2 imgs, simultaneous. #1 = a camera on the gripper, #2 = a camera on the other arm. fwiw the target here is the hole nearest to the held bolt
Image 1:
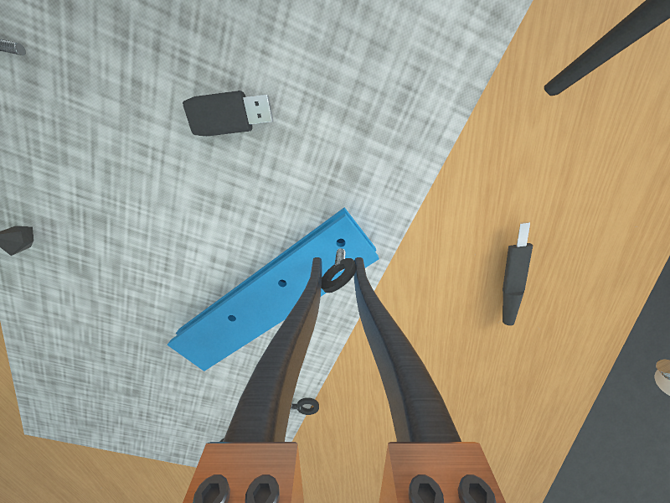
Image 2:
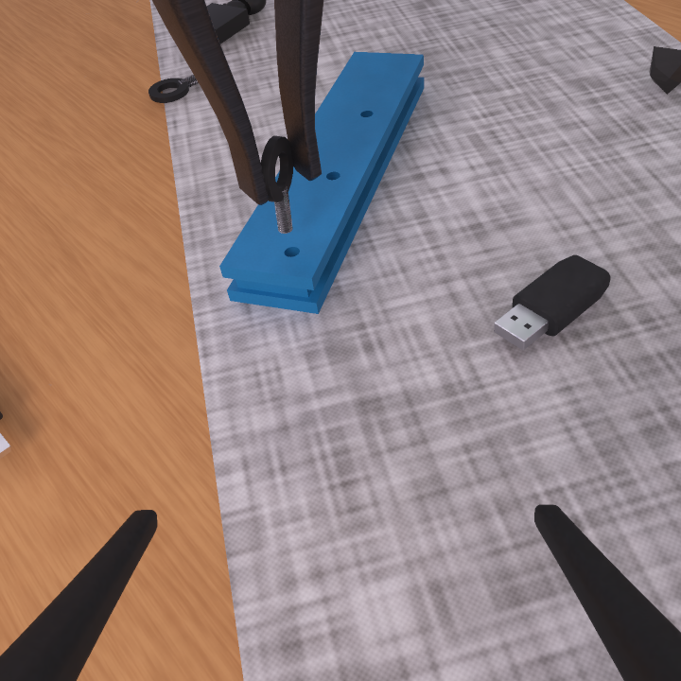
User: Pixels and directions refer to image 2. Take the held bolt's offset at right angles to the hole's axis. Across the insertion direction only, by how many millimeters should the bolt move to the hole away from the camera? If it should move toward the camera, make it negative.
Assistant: -1 mm

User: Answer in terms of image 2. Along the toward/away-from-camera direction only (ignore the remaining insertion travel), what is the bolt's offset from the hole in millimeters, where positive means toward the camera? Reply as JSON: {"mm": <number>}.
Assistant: {"mm": -1}

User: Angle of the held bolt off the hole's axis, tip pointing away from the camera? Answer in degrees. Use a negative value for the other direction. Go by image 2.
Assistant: -3.8

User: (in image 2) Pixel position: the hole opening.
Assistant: (291, 251)

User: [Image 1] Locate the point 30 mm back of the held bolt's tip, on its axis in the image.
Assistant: (336, 283)

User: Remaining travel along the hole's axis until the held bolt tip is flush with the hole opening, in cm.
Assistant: 0.9 cm

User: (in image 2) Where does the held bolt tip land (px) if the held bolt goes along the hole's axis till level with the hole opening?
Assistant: (289, 249)

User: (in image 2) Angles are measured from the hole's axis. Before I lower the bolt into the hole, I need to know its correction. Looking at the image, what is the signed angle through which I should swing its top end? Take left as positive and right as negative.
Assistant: 3.5°

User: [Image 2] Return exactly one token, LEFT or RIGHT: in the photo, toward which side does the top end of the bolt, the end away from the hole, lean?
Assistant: RIGHT

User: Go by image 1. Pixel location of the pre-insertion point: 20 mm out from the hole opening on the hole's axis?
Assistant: (341, 259)

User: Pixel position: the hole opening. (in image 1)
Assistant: (340, 242)

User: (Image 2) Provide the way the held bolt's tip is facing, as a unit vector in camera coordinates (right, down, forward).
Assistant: [0.06, 0.74, 0.67]

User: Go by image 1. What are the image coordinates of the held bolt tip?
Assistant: (341, 252)

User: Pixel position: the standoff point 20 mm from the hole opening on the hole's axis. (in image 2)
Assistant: (282, 203)

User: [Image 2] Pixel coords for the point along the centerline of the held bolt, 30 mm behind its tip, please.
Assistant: (274, 147)

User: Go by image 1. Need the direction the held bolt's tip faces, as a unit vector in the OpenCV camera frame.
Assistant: [0.08, -0.47, 0.88]

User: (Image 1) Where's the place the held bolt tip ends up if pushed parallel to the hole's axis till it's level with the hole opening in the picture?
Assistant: (340, 245)

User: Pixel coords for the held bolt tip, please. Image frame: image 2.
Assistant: (285, 229)

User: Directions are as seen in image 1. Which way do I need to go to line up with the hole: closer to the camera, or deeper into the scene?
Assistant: Closer to the camera.

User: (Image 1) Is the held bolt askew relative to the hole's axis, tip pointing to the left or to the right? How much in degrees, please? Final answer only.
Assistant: right, 4.9 deg
